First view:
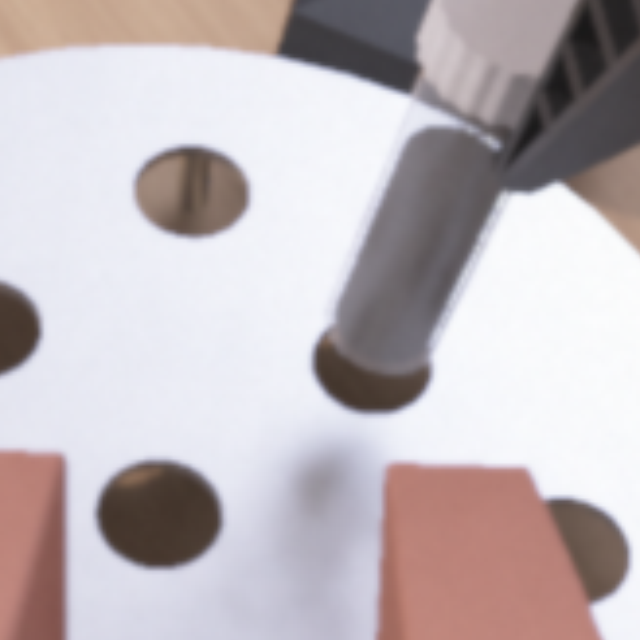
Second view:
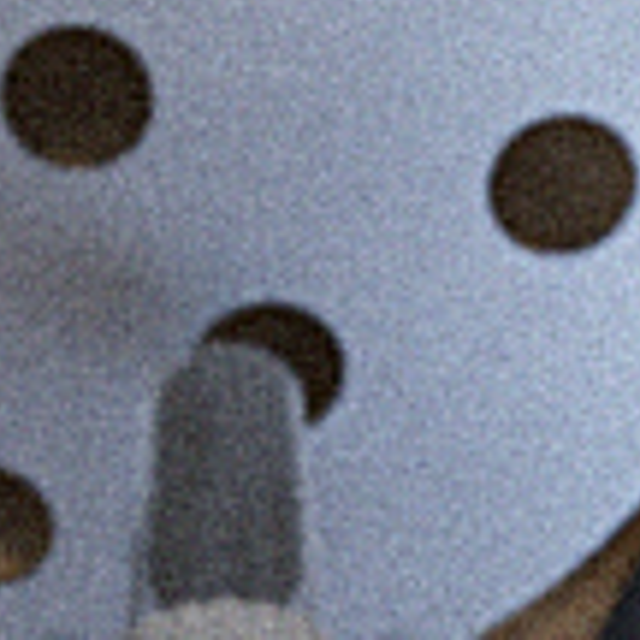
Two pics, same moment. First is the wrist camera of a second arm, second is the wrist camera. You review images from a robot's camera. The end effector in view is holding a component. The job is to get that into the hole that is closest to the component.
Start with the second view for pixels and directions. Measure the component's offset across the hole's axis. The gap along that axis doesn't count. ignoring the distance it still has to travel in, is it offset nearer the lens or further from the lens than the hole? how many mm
nearer the lens, 1.5 mm
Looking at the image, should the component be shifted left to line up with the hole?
No
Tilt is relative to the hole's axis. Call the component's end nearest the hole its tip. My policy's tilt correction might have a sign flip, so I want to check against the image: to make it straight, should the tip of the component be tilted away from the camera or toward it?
The tip should be tilted away from the camera.
